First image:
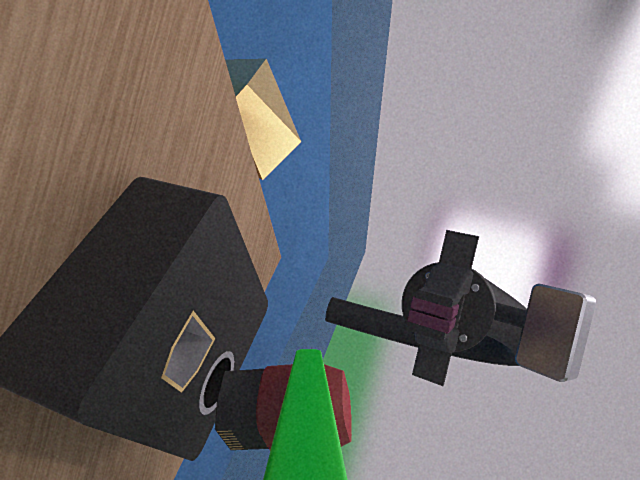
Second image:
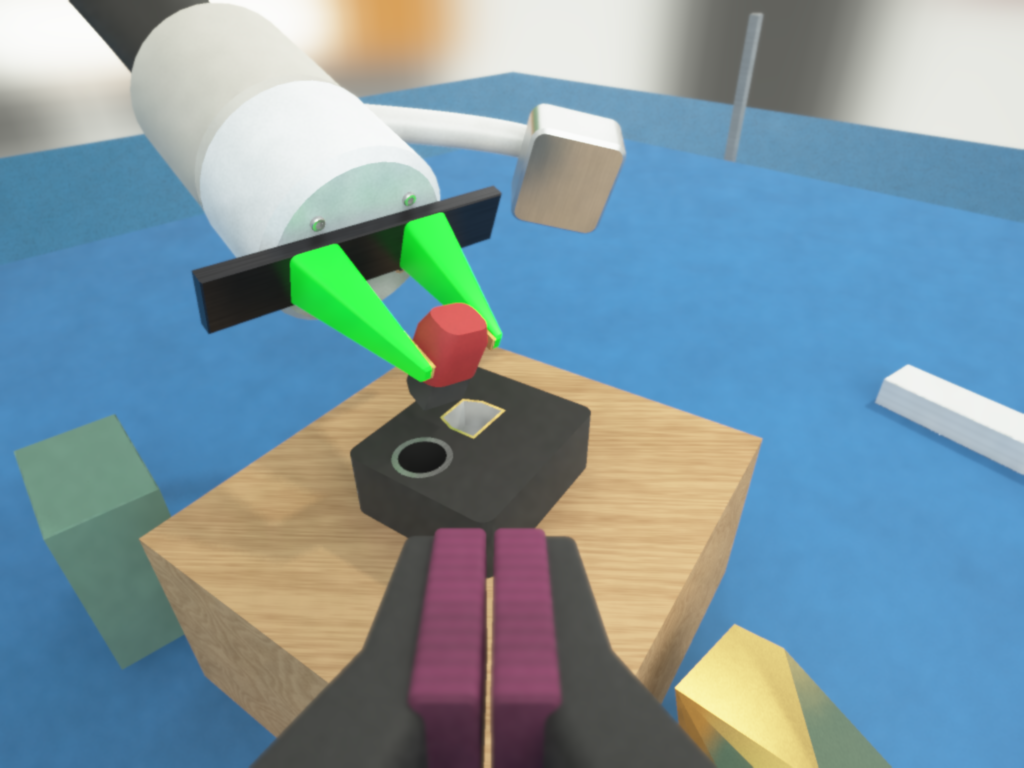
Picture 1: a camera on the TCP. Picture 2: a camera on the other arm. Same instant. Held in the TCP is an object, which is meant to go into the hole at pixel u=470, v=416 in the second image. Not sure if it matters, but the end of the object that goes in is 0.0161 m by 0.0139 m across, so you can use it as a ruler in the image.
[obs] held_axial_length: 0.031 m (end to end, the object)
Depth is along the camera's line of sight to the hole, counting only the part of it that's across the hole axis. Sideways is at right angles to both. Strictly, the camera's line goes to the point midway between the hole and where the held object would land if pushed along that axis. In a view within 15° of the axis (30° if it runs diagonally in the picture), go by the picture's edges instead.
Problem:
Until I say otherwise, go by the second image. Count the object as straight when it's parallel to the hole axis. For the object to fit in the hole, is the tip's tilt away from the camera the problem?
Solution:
Yes
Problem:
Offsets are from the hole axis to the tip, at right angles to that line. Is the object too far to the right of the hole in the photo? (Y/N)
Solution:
N
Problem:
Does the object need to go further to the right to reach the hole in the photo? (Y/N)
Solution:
Y
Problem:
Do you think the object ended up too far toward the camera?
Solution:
Yes
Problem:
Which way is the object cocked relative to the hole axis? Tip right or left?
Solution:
Left
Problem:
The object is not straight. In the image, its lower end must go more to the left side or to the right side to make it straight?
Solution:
right
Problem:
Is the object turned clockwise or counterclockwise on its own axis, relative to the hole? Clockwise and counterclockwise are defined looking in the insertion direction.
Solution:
Clockwise
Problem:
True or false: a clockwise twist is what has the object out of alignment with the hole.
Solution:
True
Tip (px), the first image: (228, 412)
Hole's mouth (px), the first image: (189, 354)
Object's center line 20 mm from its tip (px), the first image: (304, 408)
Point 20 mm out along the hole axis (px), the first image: (258, 379)
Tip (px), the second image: (431, 390)
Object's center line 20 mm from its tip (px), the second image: (448, 345)
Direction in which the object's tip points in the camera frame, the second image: [-0.34, 0.71, 0.61]
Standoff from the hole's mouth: 13.0 mm
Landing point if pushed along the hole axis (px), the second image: (434, 421)
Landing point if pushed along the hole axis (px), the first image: (185, 395)
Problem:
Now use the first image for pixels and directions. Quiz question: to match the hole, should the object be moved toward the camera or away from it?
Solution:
Toward it
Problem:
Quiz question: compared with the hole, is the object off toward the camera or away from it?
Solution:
Away from it
